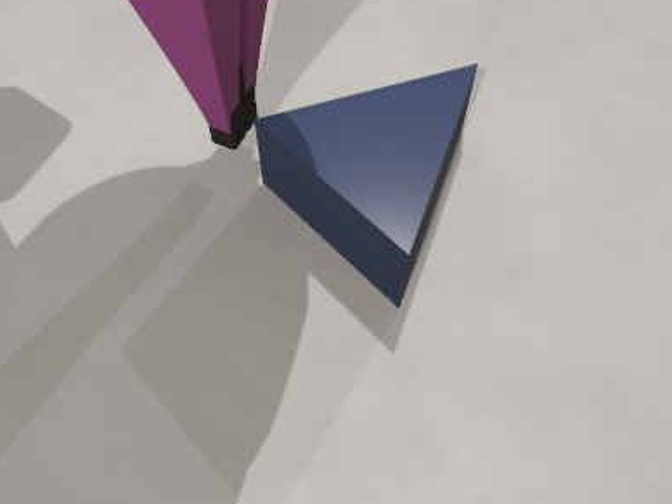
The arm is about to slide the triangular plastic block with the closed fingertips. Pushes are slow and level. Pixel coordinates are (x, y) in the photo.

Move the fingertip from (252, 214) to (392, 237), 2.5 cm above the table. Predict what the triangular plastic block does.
It slides, and turns counterclockwise by about 25° (seen from above).
